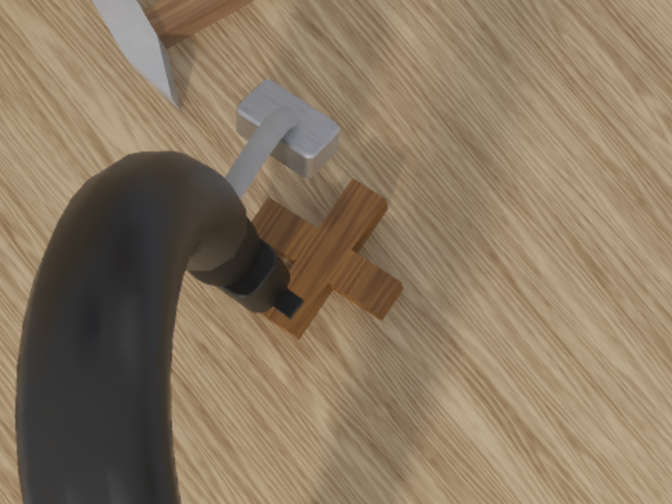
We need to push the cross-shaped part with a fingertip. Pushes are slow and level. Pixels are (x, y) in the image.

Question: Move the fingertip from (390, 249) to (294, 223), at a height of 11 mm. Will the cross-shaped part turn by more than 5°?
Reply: Yes
